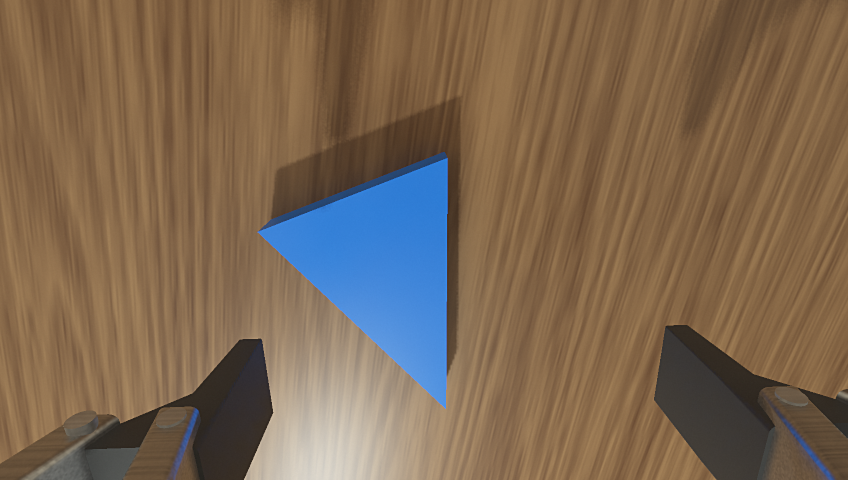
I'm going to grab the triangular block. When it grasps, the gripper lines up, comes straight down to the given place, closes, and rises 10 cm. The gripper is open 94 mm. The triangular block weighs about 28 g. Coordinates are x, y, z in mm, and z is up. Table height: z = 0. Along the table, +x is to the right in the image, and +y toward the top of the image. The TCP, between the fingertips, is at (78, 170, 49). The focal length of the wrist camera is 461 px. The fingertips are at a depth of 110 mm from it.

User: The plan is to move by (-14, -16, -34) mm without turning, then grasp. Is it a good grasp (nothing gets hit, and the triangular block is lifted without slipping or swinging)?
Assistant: No.
